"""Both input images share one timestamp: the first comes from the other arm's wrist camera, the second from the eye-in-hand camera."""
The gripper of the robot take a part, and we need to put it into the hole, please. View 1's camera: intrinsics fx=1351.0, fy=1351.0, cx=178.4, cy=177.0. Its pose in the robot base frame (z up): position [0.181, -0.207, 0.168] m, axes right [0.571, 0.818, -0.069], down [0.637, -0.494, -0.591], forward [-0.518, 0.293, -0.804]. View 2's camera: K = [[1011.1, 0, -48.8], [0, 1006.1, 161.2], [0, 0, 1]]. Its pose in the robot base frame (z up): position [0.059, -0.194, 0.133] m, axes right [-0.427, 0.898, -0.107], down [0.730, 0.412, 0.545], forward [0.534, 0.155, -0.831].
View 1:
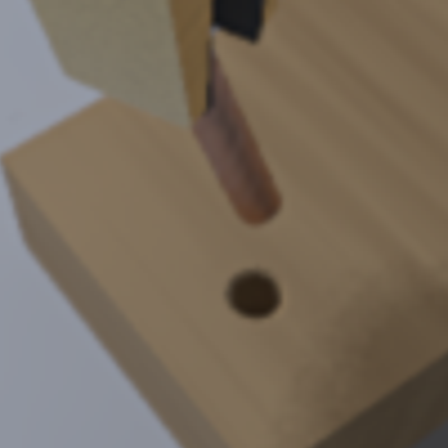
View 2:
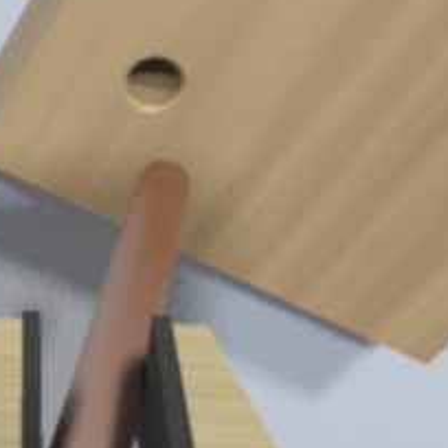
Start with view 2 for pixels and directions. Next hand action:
Tilt the part's rear end 9 deg right and 10 deg to the far side, pivoting on its tip. Shift the part 0.8 mm to the near side. Then guide it straight in.
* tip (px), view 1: (258, 204)
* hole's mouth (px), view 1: (256, 294)
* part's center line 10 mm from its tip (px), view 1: (236, 160)
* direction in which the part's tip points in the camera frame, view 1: [0.28, 0.48, 0.83]
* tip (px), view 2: (164, 183)
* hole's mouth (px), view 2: (154, 84)
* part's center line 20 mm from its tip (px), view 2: (137, 278)
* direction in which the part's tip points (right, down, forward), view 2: [0.30, -0.41, 0.86]
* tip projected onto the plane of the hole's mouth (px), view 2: (152, 90)
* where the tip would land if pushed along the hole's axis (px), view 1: (261, 297)
